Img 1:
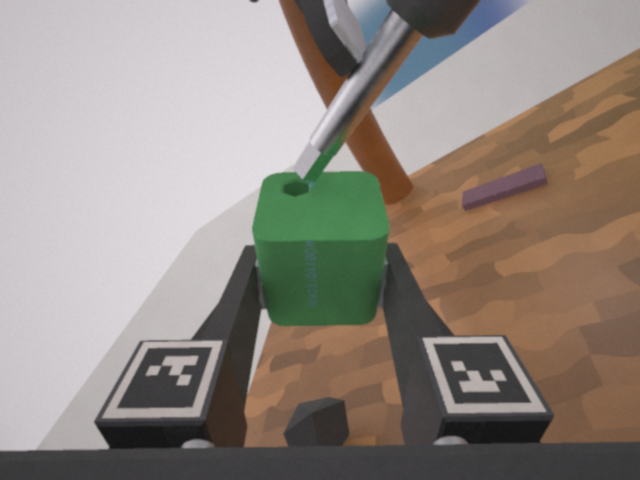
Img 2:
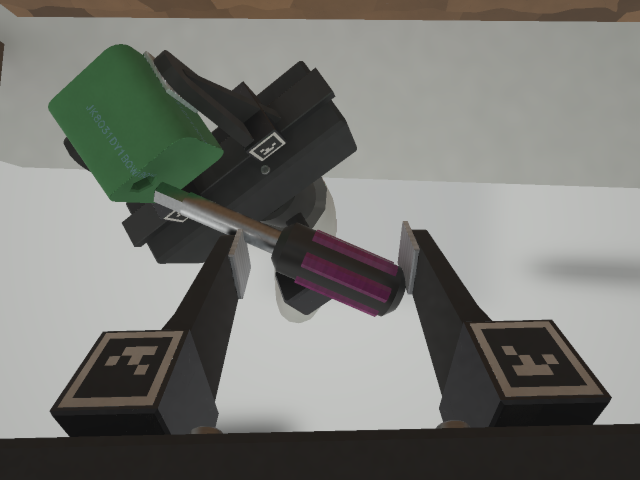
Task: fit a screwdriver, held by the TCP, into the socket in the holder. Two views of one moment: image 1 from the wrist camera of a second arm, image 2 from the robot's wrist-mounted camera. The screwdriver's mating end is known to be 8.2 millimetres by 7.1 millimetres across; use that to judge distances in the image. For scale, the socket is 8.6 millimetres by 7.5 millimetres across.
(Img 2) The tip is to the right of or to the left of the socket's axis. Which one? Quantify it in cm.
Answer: 0.27 cm right
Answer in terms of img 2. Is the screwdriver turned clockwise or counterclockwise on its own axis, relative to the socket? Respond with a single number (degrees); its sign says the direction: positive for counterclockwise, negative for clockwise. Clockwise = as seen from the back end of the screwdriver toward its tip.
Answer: -10.2
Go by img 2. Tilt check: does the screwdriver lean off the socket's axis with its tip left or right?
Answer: left
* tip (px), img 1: (304, 172)
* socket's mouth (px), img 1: (295, 187)
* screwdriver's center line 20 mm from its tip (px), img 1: (344, 114)
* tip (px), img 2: (159, 191)
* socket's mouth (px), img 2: (143, 184)
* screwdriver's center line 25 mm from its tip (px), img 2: (228, 221)
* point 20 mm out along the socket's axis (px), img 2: (177, 234)
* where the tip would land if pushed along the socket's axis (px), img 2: (151, 179)
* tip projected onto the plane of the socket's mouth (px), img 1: (305, 188)
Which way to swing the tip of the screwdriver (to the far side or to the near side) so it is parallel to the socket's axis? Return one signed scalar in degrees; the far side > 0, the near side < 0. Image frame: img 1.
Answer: -8.7
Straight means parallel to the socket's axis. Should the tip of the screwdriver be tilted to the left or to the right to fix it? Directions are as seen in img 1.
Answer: The tip should be tilted to the right.
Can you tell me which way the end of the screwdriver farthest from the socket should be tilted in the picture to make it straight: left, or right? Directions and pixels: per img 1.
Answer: Left
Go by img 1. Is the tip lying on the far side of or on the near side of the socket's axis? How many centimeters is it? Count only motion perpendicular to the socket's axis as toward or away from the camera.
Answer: 0.08 cm to the near side
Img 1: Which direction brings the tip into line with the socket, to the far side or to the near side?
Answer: far side
